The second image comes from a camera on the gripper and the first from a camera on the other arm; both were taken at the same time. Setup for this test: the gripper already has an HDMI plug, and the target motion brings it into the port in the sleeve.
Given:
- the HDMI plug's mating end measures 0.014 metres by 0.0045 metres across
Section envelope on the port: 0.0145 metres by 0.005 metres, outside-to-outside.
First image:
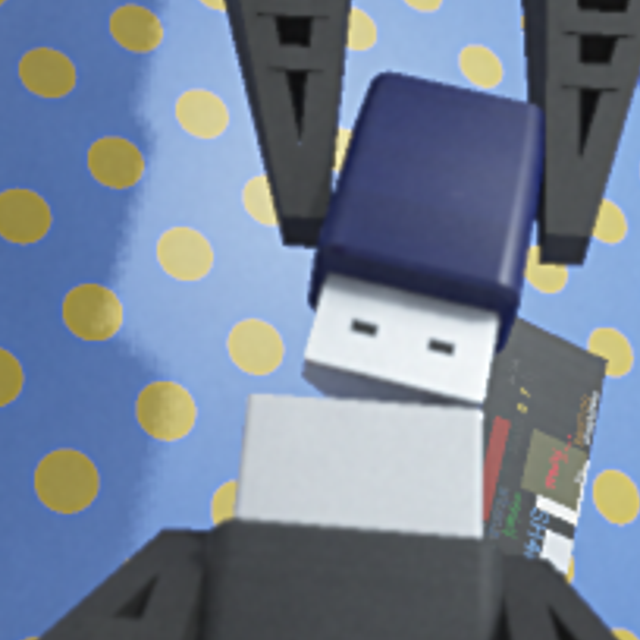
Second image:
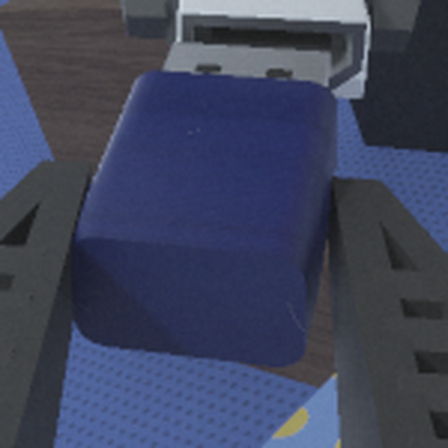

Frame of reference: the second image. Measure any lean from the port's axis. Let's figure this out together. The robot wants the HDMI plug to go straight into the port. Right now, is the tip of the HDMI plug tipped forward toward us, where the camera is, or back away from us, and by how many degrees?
Forward toward us, 6 degrees.
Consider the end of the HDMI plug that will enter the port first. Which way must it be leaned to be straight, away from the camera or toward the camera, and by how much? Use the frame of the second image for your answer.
Away from the camera, 6°
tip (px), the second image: [251, 67]
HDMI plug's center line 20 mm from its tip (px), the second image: [212, 206]
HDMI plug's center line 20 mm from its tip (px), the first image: [432, 209]
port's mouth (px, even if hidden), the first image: [362, 425]
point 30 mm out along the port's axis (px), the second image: [282, 239]
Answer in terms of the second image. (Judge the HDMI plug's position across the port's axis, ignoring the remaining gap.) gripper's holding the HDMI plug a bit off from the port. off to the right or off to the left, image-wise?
to the left
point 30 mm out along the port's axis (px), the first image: [383, 116]
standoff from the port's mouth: 2.5 mm
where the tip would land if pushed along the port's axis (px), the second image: [251, 55]
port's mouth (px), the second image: [271, 54]
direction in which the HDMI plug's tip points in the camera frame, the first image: [-0.23, 0.75, -0.62]
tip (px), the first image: [388, 397]
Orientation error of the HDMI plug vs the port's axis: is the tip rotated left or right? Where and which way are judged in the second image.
right
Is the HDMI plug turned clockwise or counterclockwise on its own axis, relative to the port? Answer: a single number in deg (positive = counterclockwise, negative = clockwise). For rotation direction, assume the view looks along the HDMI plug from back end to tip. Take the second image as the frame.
4
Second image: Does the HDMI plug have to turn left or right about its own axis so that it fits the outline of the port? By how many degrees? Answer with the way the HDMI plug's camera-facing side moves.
right, 4°
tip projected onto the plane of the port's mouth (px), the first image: [386, 427]
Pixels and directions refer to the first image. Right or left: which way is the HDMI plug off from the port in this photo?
It's off to the right.
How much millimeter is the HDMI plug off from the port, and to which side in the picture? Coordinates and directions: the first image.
1.8 mm to the right
